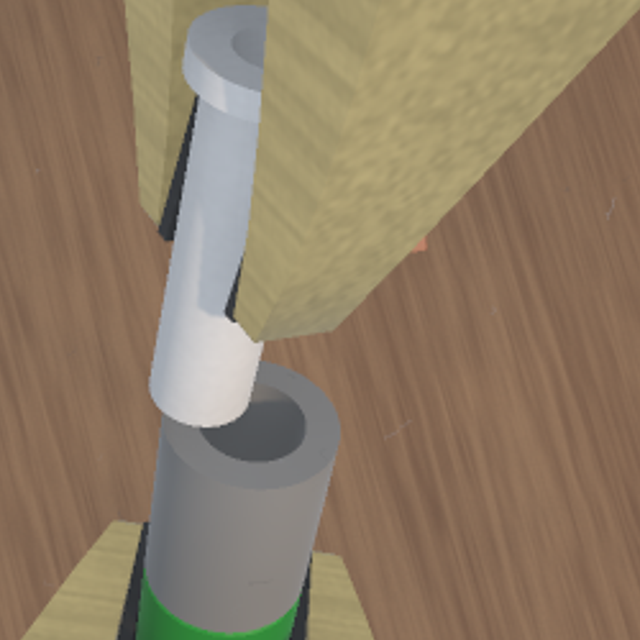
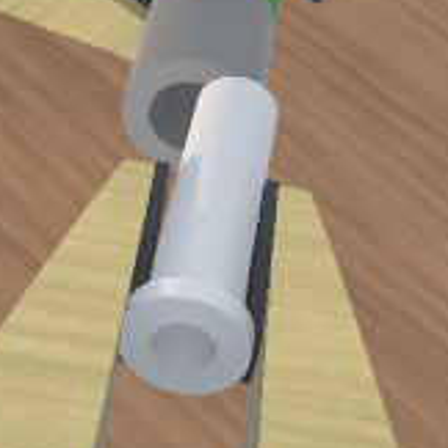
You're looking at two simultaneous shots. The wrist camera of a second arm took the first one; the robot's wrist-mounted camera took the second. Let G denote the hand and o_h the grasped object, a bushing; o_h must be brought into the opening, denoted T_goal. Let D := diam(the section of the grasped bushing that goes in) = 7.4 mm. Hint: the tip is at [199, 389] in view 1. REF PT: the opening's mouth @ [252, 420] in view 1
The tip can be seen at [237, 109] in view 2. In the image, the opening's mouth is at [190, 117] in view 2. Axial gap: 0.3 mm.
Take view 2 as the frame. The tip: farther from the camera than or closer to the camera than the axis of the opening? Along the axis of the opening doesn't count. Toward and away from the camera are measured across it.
Closer
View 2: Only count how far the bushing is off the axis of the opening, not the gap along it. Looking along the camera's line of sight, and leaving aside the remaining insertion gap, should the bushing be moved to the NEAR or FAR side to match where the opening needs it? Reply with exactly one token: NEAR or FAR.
FAR
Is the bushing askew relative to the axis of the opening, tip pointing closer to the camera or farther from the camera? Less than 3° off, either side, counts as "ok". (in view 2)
ok
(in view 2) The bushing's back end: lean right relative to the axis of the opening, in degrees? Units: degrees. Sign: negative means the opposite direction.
-2
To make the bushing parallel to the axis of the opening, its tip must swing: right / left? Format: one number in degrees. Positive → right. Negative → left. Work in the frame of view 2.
-2
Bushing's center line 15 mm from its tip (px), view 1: [234, 229]
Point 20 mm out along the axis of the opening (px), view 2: [158, 268]
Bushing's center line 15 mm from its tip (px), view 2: [211, 221]
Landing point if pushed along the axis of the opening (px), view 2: [237, 106]
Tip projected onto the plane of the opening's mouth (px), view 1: [199, 392]
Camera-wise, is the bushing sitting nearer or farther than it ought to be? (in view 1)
farther
